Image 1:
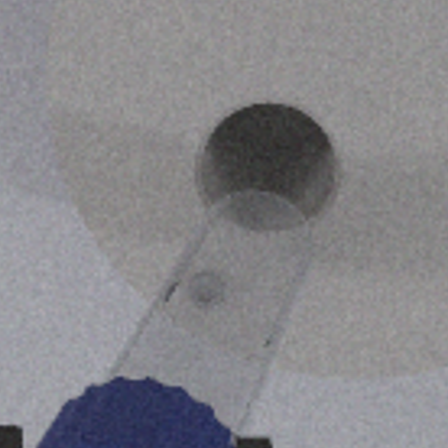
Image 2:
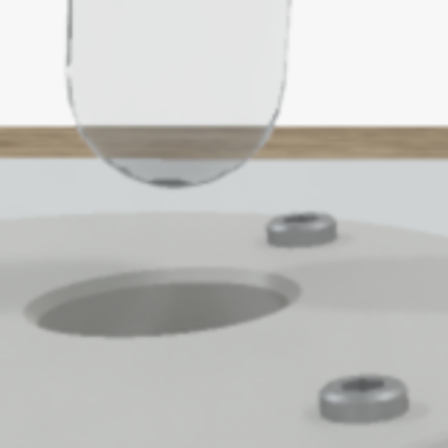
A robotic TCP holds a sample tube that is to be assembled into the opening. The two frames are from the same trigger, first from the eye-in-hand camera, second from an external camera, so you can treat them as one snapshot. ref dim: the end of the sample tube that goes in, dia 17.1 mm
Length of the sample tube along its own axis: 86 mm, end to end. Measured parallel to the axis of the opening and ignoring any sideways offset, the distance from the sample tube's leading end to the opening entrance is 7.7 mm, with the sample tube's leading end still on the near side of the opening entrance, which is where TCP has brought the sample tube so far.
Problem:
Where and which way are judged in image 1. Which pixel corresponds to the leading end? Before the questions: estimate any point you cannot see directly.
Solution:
x=262, y=231
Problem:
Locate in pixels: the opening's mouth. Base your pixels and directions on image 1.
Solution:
x=267, y=171
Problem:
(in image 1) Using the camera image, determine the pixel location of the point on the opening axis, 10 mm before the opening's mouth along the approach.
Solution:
x=264, y=194
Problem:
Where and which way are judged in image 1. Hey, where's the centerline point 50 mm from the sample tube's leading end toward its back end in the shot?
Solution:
x=188, y=380
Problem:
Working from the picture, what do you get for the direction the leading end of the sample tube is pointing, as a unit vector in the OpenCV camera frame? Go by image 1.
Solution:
[0.25, -0.46, 0.85]
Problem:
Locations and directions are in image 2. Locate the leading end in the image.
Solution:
x=170, y=183
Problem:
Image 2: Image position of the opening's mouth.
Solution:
x=161, y=300
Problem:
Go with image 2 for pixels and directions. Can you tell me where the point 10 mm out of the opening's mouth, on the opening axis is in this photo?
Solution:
x=151, y=171
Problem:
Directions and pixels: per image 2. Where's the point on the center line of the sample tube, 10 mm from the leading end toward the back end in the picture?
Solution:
x=176, y=54
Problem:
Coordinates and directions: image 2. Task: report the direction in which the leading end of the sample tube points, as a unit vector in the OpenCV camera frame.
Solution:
[-0.05, 0.92, 0.38]
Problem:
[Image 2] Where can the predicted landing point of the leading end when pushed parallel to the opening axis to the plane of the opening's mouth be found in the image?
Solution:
x=178, y=280
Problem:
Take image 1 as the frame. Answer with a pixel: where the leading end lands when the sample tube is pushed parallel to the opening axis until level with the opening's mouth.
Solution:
x=265, y=213
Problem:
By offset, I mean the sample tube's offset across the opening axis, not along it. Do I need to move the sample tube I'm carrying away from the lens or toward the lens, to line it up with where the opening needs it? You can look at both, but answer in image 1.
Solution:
I need to move it toward the lens.
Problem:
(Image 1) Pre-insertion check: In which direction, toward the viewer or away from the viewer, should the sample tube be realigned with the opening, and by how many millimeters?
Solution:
Toward the viewer, 6.4 mm
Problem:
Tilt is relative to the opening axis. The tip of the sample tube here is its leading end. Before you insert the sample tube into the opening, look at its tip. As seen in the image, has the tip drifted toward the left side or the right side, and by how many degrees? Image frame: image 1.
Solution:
The right side, 7 degrees
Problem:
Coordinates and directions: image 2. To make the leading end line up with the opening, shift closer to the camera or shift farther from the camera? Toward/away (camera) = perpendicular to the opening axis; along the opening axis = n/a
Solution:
Closer
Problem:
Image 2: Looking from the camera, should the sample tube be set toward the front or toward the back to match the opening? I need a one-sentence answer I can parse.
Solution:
It should be set toward the front.
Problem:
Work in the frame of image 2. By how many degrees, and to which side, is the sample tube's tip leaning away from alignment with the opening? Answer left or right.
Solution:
7 degrees, left
